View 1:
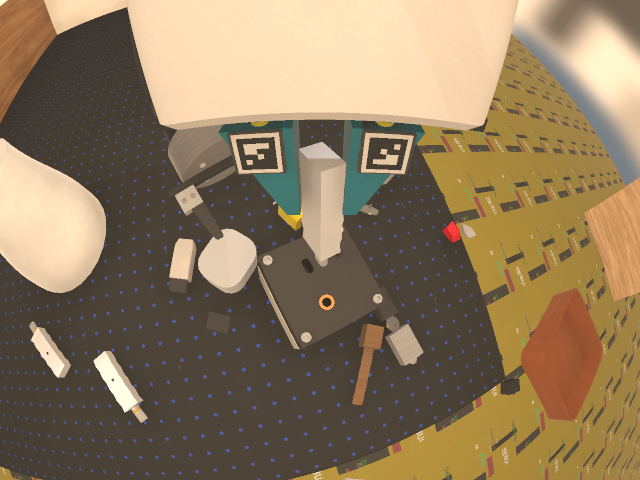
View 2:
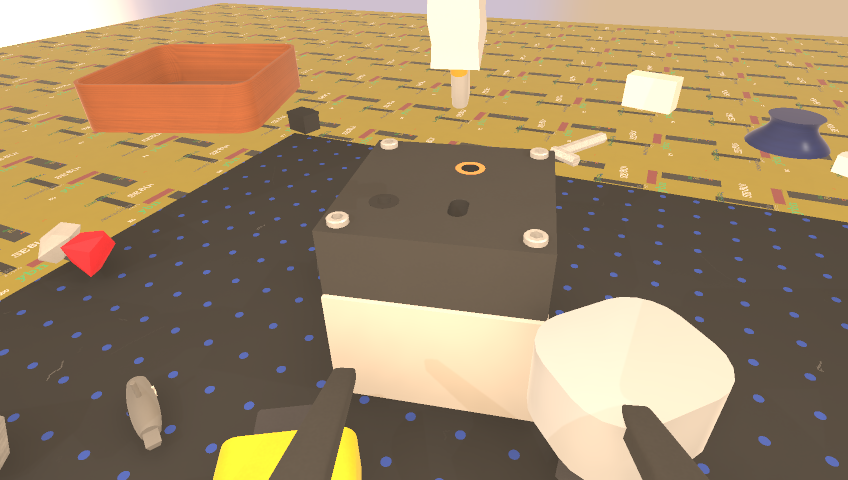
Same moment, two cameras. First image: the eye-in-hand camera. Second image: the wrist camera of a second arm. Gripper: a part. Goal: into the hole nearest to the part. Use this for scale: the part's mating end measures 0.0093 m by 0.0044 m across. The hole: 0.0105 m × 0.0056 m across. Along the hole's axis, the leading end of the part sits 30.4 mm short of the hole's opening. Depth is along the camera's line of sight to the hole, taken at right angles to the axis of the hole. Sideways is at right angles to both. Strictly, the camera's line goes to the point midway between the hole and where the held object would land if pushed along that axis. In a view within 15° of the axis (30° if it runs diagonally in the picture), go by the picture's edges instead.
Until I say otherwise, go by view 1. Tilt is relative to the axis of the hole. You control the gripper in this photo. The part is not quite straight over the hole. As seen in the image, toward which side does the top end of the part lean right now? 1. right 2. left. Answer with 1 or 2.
2
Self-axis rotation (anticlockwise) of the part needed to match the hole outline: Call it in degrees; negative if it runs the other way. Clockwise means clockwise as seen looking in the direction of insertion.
-0.9
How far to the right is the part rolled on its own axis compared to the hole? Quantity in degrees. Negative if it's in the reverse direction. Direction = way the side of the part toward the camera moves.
0.9
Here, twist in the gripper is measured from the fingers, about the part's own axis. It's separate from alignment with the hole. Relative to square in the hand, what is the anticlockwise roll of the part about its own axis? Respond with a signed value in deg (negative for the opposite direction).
30.2
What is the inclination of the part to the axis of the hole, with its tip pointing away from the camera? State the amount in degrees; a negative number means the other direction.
-11.3
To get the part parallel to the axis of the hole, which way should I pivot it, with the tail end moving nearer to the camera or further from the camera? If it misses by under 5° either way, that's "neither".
nearer
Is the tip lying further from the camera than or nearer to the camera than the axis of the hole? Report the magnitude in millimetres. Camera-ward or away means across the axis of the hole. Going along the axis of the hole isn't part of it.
nearer, 3 mm
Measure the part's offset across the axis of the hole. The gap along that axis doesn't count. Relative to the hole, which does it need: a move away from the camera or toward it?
away
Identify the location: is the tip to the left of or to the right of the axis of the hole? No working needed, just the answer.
right
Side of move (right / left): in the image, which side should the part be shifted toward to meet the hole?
Left
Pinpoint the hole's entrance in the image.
(307, 265)
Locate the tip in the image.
(321, 260)
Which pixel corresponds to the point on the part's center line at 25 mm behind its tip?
(321, 231)
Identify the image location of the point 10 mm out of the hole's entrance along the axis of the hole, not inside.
(309, 261)
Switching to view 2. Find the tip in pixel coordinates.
(461, 98)
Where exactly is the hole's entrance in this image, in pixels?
(458, 207)
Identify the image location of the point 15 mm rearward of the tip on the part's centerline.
(459, 48)
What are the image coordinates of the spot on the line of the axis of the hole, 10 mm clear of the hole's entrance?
(458, 176)
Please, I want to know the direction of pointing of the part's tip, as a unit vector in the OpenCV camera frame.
[0.08, 0.62, 0.78]
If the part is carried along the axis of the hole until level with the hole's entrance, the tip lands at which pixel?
(459, 196)
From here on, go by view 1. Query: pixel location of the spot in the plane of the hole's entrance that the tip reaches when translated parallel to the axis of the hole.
(313, 274)
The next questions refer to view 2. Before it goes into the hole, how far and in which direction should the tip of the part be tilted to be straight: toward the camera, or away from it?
19.0° toward the camera
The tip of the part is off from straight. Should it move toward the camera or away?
toward
